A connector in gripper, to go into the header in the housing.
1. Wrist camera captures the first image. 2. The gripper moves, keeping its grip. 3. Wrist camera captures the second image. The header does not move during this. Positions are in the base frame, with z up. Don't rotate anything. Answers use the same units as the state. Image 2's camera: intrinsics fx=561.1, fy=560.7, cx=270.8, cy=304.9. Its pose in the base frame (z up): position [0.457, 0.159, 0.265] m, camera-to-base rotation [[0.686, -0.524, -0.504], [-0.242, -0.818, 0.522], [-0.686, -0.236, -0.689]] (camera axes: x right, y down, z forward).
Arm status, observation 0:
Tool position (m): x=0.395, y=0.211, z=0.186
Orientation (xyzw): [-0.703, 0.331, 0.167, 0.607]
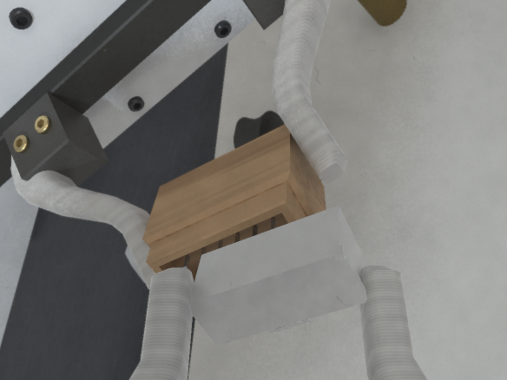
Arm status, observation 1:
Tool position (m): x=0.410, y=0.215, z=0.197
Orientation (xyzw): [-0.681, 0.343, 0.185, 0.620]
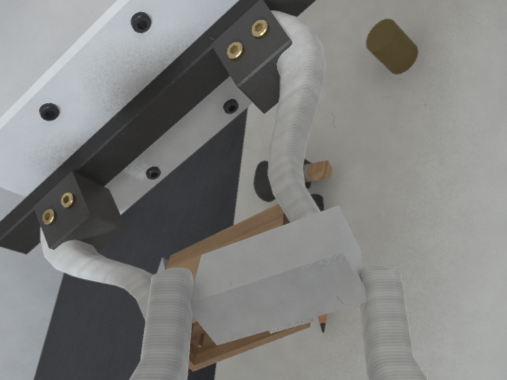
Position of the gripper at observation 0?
x=0.395, y=0.211, z=0.186
